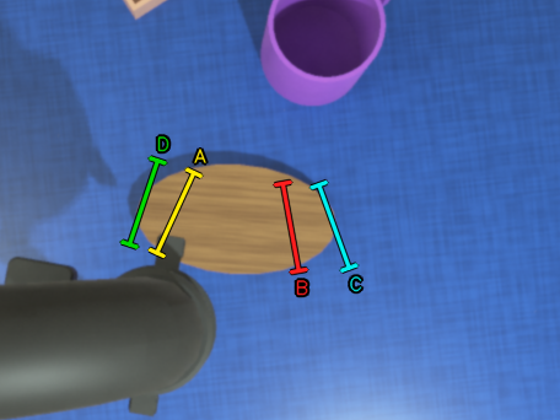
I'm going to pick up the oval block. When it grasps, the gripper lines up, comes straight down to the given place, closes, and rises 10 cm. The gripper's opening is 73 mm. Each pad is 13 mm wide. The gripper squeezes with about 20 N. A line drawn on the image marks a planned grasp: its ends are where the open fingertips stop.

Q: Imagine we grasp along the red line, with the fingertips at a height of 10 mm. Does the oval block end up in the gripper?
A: No.
